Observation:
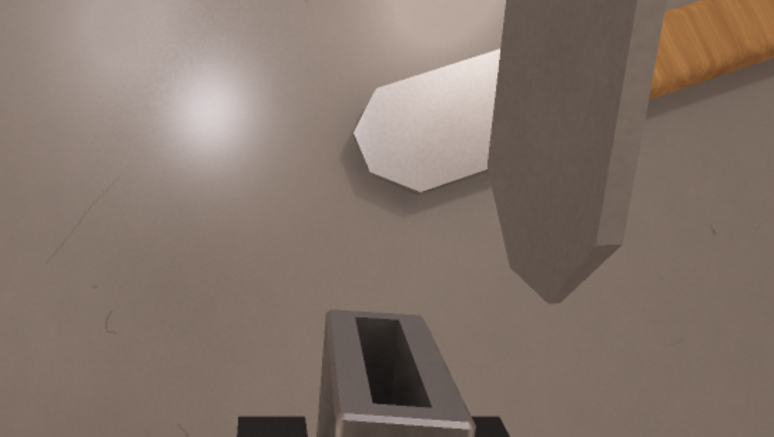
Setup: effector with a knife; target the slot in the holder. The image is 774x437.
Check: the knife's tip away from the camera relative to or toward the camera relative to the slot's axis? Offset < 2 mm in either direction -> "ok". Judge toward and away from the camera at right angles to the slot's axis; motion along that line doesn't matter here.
Away
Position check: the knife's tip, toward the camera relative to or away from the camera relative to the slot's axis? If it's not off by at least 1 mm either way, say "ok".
Away
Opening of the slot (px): x=387, y=355
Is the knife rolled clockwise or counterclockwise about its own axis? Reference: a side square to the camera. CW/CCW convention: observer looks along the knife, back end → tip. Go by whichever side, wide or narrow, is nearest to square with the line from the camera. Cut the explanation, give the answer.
Counterclockwise
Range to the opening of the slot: 8.5 cm
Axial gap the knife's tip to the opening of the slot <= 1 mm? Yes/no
No
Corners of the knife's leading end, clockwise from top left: x=509, y=267, x=520, y=267, x=559, y=303, x=548, y=303
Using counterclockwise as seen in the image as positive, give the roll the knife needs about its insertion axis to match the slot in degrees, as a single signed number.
-10
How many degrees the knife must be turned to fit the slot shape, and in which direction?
10° clockwise
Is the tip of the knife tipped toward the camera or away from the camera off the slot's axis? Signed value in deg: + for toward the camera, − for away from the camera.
-9
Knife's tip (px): x=533, y=284
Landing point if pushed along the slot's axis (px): x=524, y=353
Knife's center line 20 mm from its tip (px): x=565, y=60
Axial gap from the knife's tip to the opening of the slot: 6.6 mm
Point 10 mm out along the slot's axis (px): x=398, y=247
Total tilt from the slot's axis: 9°
